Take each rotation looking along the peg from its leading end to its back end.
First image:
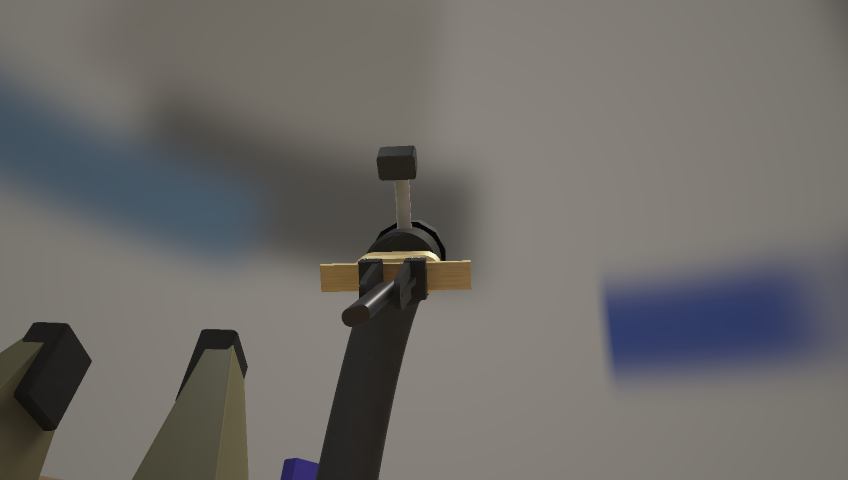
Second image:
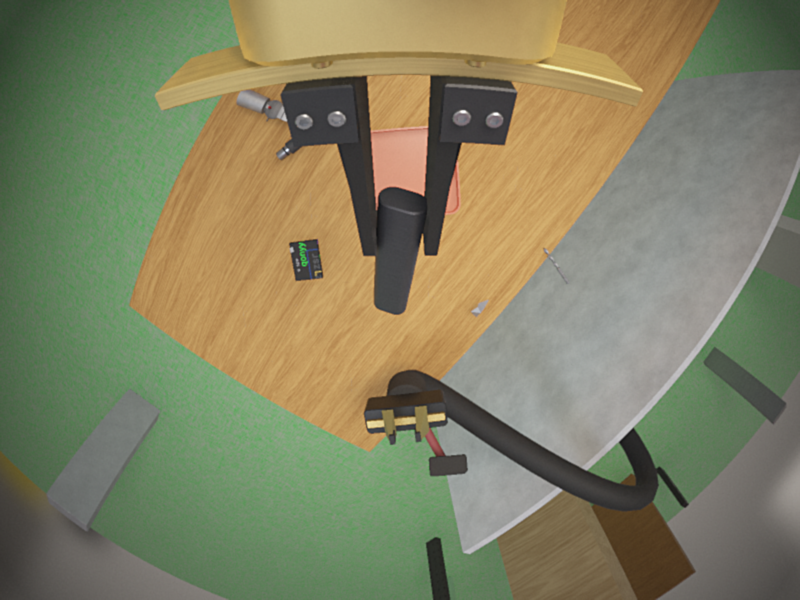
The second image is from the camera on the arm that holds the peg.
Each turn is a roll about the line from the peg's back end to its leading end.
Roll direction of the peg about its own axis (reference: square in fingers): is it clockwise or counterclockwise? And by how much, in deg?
19° counterclockwise
